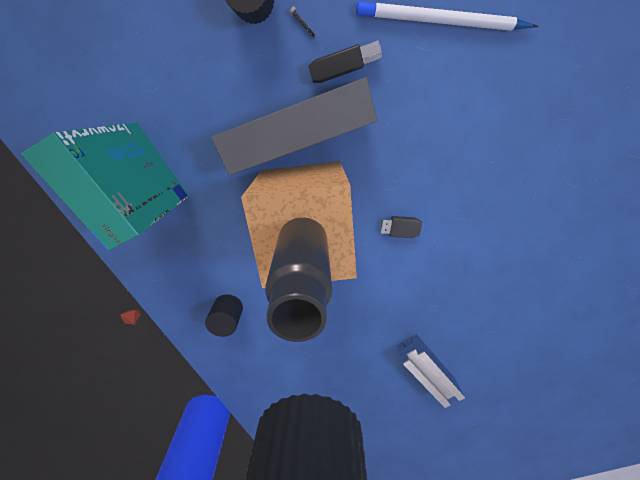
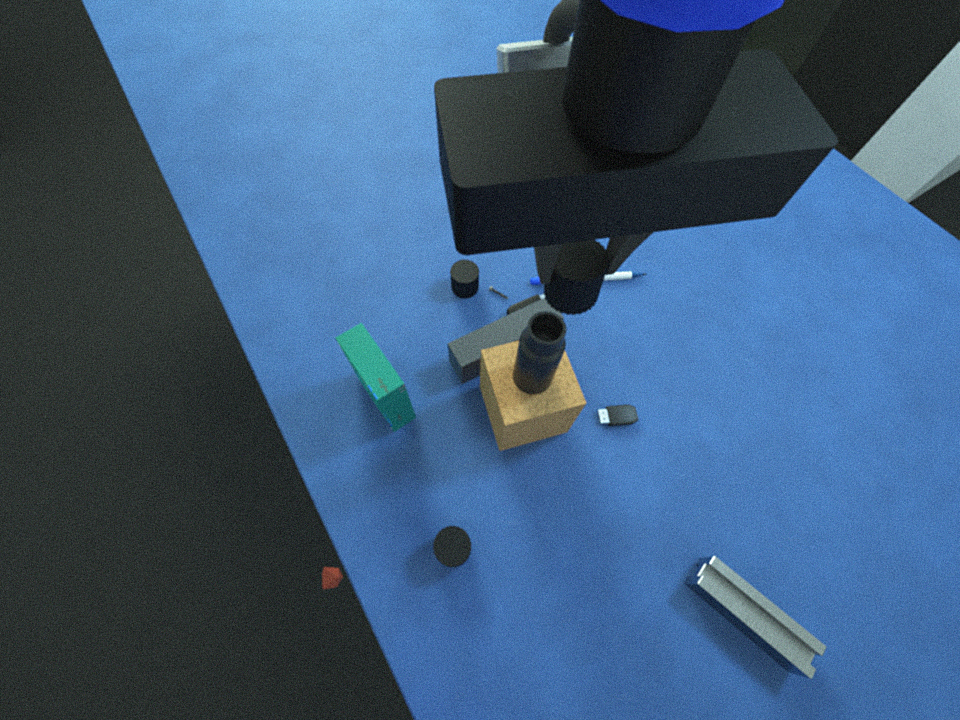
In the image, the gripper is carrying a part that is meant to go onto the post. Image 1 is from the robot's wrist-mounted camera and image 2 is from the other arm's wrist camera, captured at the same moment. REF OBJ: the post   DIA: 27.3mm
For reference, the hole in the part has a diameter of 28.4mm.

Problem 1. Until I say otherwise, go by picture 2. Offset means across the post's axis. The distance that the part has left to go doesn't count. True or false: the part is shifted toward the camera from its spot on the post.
True
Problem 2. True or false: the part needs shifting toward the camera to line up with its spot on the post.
False
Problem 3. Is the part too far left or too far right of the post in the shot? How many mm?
Right, 8 mm
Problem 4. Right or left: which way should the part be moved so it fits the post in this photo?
left
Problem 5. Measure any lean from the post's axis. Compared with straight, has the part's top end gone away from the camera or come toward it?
Away
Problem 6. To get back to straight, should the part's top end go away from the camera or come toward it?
Toward
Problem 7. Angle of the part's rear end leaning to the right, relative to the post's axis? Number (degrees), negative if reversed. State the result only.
-3.8
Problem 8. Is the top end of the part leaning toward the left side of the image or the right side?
Left side
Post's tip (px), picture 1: (296, 319)
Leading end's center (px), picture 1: (309, 432)
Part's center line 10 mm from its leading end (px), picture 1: (307, 466)
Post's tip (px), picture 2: (547, 327)
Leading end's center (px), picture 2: (570, 292)
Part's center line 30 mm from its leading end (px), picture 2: (578, 258)
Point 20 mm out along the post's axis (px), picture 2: (551, 312)
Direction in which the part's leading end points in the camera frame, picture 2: [0.04, 0.48, 0.88]
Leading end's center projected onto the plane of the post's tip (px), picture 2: (557, 331)
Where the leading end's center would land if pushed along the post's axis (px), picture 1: (310, 327)
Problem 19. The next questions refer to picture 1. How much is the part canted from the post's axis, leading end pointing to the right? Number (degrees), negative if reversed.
+2.7
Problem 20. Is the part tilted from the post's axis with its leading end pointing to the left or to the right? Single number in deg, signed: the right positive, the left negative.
+2.7
